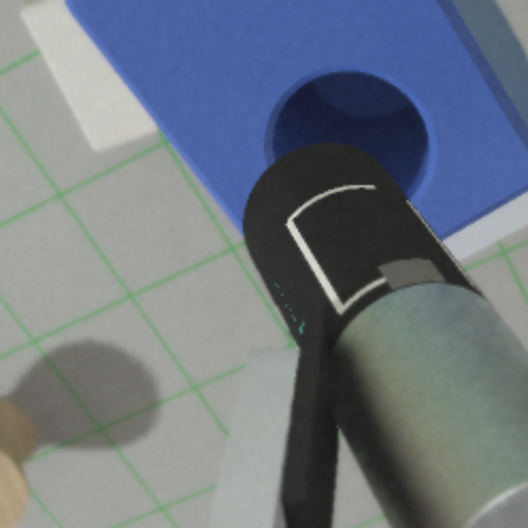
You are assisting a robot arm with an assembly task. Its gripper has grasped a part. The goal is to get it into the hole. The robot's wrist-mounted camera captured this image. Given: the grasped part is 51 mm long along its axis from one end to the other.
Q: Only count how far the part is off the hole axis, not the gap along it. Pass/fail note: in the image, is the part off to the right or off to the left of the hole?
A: Off to the left
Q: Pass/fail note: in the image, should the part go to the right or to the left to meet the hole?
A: To the right
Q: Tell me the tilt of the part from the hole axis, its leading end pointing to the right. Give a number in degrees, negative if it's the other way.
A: -20
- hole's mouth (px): [350, 152]
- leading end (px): [321, 218]
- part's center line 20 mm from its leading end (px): [391, 327]
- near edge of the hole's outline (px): [365, 75]
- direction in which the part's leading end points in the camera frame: [-0.34, -0.58, 0.74]
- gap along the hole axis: 19 mm
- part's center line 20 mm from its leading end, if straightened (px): [299, 327]
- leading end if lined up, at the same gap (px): [337, 233]
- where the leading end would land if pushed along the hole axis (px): [336, 139]
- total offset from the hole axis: 2 mm
